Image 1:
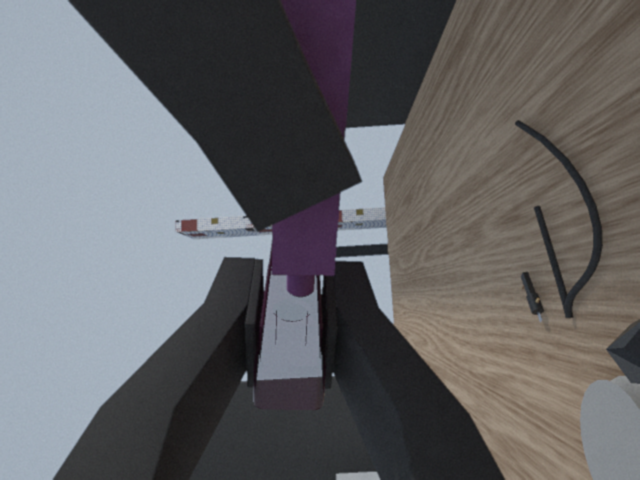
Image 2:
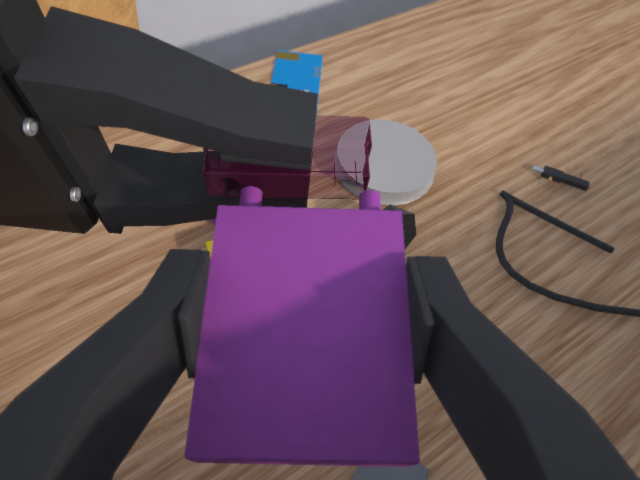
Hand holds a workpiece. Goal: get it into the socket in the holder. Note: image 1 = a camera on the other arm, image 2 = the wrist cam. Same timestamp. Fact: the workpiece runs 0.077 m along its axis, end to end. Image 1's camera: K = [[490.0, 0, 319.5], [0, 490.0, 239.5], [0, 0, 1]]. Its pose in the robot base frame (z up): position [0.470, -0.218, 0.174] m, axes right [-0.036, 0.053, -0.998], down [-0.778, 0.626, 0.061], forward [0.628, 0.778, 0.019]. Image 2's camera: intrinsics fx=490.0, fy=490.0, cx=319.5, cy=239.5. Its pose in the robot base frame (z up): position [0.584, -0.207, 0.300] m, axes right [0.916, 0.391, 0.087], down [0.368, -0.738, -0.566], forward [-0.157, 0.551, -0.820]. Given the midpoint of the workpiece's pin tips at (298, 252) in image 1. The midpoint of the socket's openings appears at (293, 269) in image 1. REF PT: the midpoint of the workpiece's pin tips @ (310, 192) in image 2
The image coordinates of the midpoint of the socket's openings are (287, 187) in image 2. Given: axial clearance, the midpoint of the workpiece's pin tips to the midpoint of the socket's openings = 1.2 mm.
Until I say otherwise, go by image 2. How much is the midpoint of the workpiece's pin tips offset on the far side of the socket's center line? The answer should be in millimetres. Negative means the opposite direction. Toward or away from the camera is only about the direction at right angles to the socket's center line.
+1.3
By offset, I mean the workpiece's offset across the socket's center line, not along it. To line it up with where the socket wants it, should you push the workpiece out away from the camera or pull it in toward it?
Pull in
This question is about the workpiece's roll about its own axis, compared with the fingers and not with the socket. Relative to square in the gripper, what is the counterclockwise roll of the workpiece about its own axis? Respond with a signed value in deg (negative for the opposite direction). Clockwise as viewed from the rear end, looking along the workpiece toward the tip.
0
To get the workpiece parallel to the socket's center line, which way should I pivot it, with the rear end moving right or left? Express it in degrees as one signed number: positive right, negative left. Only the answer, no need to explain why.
+2
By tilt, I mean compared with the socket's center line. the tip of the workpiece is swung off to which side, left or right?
right
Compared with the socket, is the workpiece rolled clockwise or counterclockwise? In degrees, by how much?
counterclockwise, 2 degrees
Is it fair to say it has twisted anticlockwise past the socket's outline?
Yes
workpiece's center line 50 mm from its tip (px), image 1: (305, 58)
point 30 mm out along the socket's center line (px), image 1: (297, 156)
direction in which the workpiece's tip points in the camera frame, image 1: [-0.05, 0.88, 0.47]
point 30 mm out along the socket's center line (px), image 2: (286, 275)
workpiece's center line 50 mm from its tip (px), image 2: (306, 350)
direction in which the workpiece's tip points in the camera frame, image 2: [0.02, -0.88, 0.47]
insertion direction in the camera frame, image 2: [-0.03, -0.88, 0.47]
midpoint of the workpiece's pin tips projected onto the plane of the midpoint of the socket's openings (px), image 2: (310, 189)
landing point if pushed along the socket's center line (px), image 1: (298, 256)
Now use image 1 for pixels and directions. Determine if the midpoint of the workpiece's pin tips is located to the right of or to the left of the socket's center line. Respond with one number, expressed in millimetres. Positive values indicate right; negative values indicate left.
+1.0
